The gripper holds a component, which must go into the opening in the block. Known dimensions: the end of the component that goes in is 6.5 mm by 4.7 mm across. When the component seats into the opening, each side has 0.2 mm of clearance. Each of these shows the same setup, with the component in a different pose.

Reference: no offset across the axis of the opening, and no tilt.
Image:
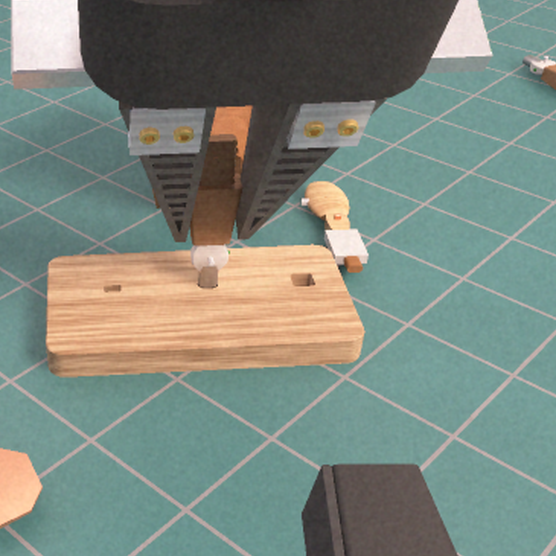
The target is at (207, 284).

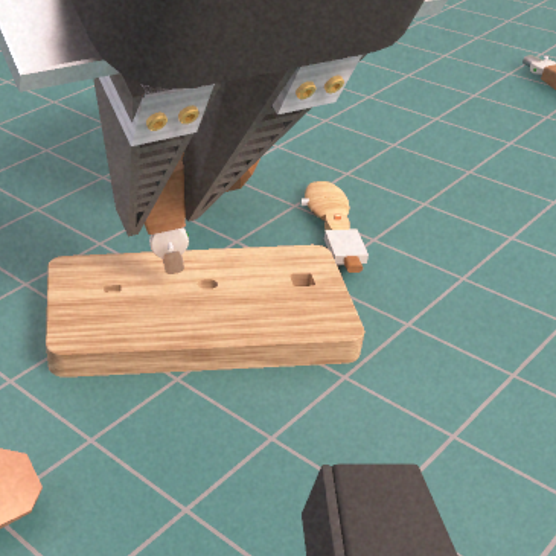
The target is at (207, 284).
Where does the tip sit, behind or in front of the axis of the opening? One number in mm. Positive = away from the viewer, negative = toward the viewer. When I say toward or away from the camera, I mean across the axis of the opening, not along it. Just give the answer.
-1.5

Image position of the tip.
(174, 269)

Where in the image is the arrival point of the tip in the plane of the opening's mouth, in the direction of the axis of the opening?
(174, 285)

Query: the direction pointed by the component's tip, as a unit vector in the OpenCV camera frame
[0.20, 0.73, 0.65]

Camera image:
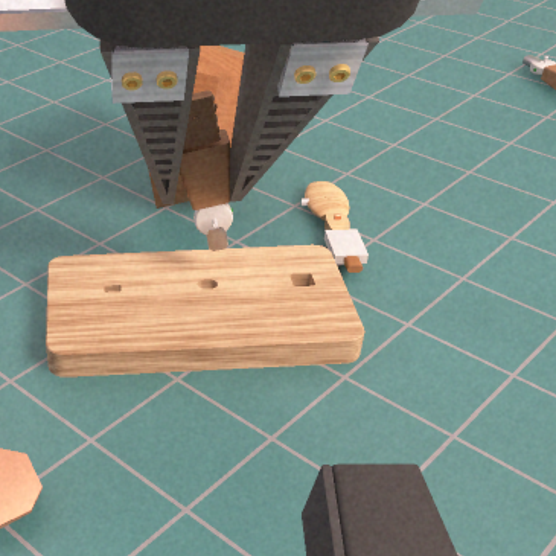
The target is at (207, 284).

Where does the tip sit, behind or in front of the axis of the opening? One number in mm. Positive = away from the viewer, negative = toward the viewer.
4.5

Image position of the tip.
(218, 246)

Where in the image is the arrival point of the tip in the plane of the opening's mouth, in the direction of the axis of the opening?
(216, 276)

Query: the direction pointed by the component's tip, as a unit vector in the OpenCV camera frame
[0.22, 0.73, 0.64]

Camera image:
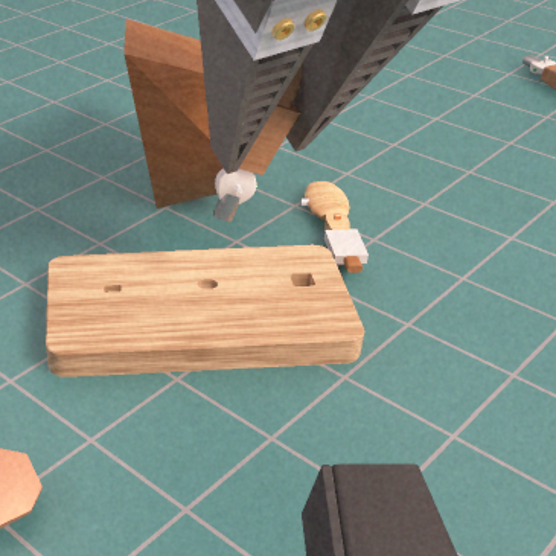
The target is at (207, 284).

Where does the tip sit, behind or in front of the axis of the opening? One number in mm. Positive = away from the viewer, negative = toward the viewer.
-2.5

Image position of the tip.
(222, 217)

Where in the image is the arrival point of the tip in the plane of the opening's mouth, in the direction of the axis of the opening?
(217, 289)

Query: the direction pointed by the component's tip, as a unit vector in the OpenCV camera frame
[-0.31, 0.79, 0.52]

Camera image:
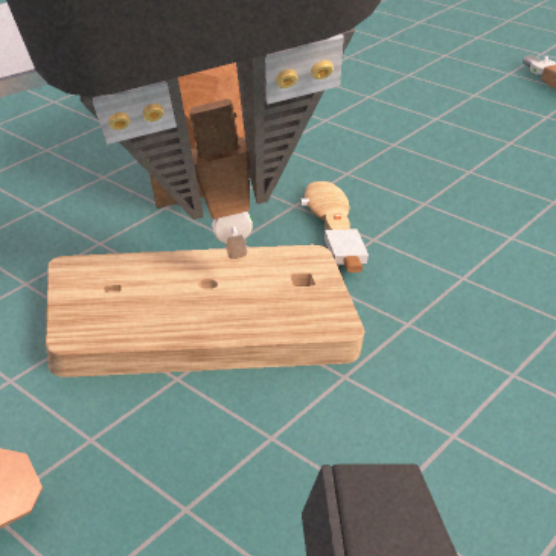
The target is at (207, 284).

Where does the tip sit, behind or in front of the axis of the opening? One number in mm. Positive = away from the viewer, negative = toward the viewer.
1.5

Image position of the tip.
(237, 254)

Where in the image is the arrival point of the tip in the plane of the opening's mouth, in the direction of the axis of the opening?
(235, 283)

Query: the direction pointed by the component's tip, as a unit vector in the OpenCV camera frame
[0.23, 0.73, 0.65]

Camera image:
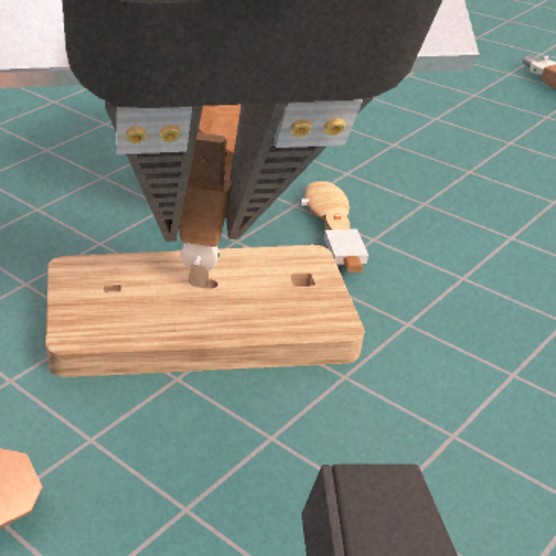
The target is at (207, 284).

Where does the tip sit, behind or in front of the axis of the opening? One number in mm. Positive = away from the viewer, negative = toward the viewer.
-0.5

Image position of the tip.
(198, 283)

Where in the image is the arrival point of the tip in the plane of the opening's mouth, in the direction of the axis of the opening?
(198, 284)

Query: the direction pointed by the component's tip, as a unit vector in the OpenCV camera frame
[0.02, 0.76, 0.65]

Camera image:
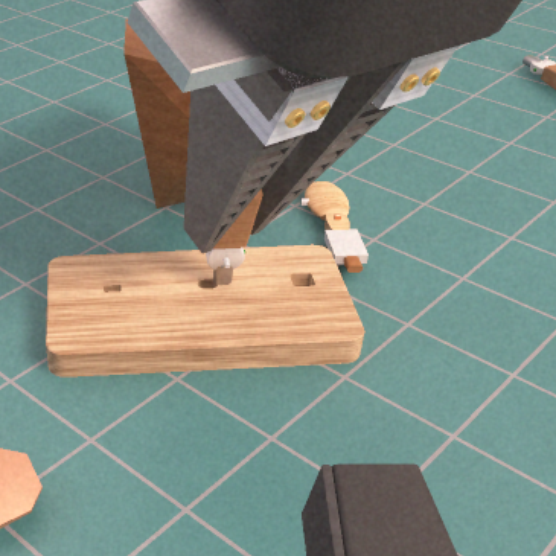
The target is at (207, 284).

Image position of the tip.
(222, 280)

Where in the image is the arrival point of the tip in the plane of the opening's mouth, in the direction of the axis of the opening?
(222, 284)

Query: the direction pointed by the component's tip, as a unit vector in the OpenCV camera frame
[0.01, 0.64, 0.77]

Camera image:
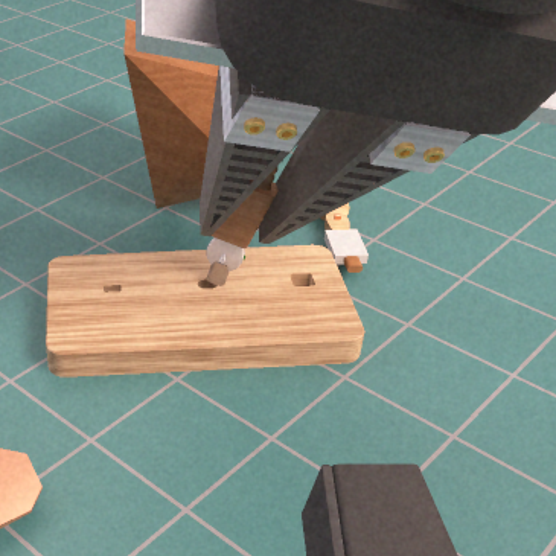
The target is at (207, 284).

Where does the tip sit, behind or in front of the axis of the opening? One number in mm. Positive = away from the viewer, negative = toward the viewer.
0.8

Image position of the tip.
(215, 281)

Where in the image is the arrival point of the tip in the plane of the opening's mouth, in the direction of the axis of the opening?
(215, 283)

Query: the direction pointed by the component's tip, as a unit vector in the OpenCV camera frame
[-0.22, 0.74, 0.64]
